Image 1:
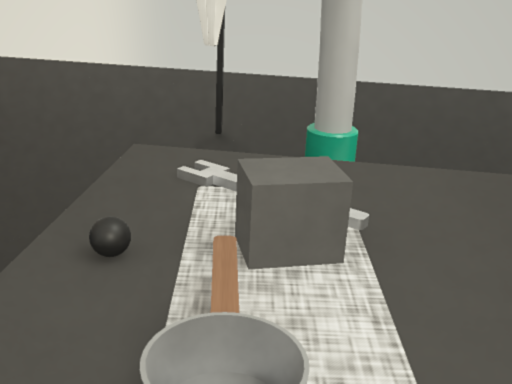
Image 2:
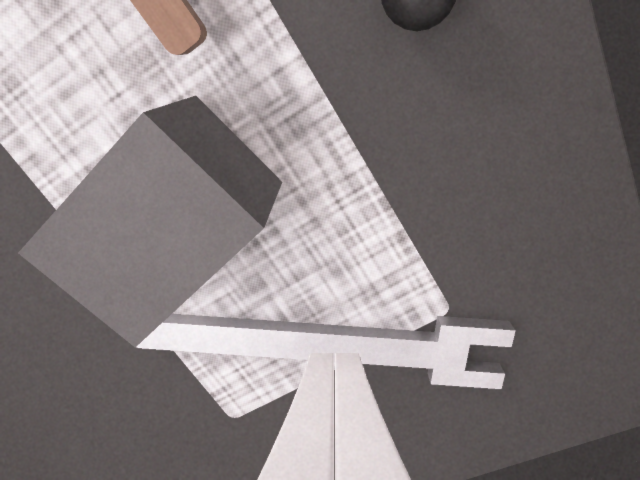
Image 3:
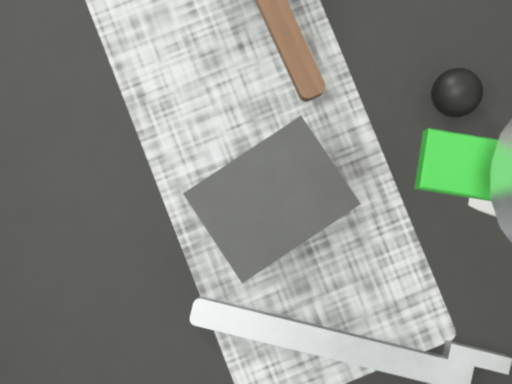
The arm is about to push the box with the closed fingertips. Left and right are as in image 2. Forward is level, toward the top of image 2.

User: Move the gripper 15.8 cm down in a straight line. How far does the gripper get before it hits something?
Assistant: All the way
